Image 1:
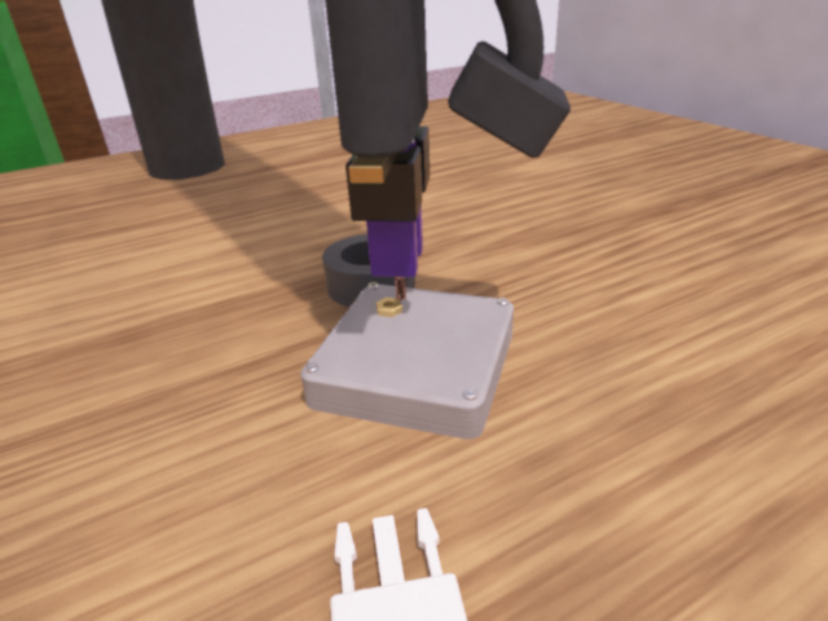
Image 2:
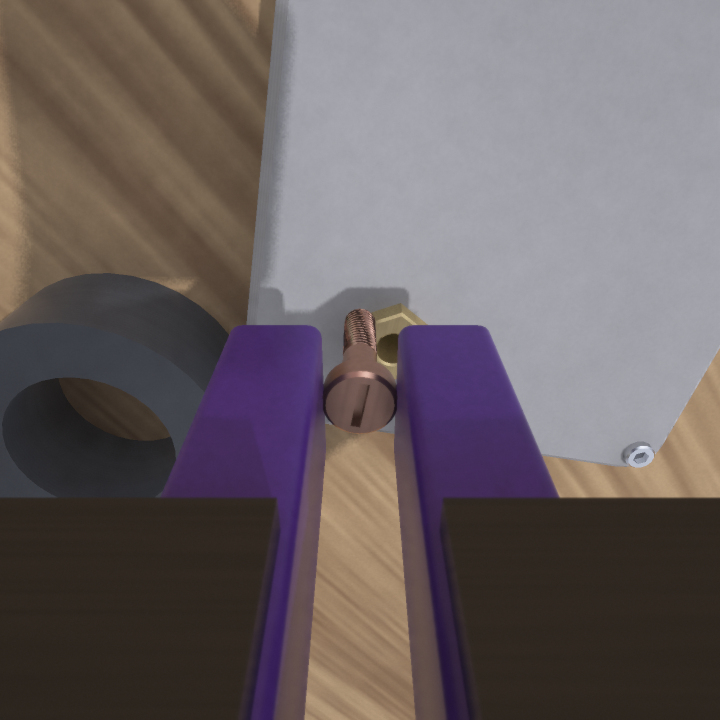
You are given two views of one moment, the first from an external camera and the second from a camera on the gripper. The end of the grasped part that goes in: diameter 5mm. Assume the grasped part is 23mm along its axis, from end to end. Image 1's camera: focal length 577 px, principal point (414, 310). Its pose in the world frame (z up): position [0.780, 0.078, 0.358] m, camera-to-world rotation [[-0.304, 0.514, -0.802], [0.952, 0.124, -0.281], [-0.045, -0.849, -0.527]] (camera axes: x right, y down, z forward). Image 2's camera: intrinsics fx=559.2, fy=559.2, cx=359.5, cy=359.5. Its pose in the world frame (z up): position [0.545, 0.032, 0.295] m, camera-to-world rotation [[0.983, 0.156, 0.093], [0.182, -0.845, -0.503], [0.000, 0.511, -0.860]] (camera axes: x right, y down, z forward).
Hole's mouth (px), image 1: (388, 303)
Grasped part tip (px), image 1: (401, 297)
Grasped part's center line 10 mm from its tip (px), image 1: (400, 279)
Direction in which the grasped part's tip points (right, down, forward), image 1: [0.04, 0.85, 0.53]
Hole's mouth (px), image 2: (393, 350)
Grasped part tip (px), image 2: (359, 321)
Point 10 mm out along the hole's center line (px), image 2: (396, 383)
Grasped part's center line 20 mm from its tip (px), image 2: (360, 391)
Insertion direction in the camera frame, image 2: [0.00, -0.51, 0.86]
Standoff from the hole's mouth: 0.2 mm
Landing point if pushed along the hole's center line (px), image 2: (359, 321)
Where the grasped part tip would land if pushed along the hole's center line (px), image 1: (401, 297)
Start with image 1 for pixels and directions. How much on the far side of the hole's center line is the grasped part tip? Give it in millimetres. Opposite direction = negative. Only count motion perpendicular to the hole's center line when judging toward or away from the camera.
+4.4
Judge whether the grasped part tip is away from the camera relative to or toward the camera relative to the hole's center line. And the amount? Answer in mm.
Away, 4.4 mm
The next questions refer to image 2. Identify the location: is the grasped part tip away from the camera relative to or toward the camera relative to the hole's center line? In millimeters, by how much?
Toward, 5.6 mm
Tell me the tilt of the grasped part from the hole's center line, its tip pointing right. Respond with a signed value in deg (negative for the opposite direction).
0
